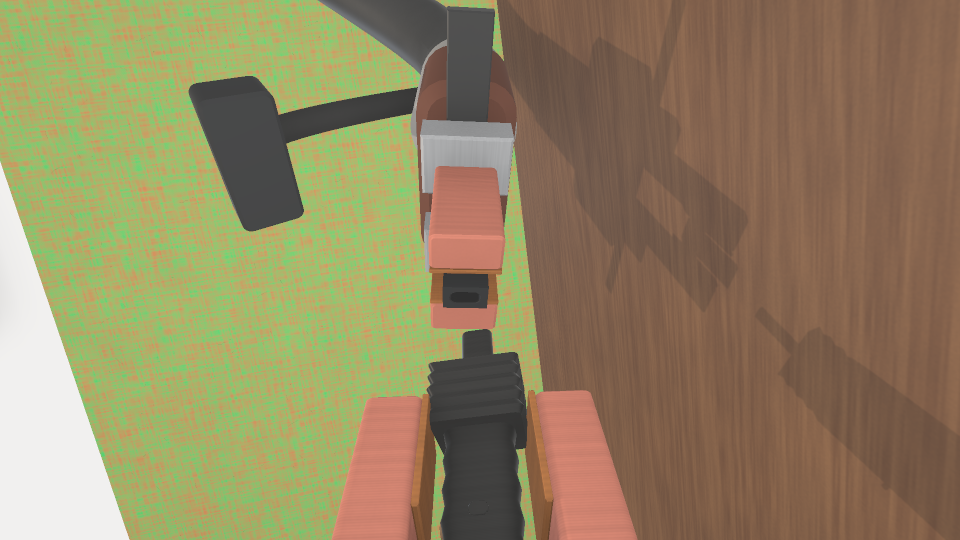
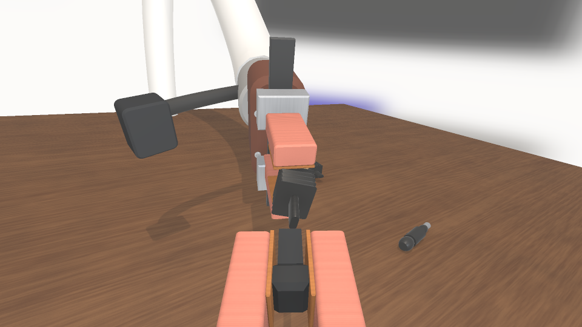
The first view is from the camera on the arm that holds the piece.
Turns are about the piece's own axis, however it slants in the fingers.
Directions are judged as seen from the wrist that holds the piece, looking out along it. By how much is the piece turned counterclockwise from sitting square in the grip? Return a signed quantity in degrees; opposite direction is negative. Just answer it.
9

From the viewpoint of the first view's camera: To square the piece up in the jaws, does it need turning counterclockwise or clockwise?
Clockwise

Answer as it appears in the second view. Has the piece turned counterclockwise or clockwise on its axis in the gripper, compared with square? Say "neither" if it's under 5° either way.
Clockwise

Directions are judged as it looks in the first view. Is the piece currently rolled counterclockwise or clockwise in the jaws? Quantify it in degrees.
Counterclockwise, 9°
